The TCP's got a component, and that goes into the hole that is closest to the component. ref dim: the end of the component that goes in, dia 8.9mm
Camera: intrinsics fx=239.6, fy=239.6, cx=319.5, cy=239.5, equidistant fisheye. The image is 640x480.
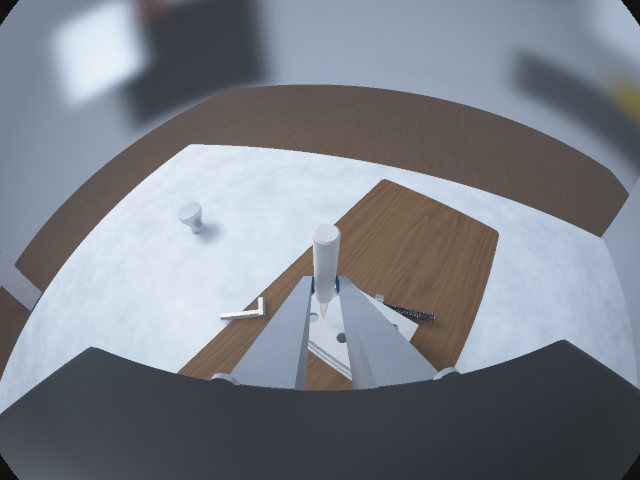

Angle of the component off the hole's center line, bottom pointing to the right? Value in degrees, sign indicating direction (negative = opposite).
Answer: -3

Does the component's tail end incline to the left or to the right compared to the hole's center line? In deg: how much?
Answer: right, 3 degrees

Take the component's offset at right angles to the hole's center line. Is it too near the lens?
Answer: Yes

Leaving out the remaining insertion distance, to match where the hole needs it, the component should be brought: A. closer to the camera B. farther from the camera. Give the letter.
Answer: B

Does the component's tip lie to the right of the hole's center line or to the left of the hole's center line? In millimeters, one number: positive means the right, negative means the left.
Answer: 8

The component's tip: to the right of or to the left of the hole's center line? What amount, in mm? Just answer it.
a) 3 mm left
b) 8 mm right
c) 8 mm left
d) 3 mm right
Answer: b

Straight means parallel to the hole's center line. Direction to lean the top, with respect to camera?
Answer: Away from the camera.

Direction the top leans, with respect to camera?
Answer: Toward the camera.

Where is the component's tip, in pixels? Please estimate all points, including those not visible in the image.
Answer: x=323, y=318

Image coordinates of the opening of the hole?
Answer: x=313, y=317

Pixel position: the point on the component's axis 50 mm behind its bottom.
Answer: x=324, y=293

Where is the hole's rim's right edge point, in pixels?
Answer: x=318, y=316

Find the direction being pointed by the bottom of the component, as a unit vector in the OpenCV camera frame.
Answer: [0.00, 0.61, 0.79]

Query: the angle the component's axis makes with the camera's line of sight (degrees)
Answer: 19 degrees

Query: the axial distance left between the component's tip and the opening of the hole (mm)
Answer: 6 mm

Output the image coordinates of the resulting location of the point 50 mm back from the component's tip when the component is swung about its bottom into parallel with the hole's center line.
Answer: x=319, y=288

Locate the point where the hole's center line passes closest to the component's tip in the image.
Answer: x=312, y=314

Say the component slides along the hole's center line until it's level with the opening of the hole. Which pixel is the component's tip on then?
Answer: x=323, y=321
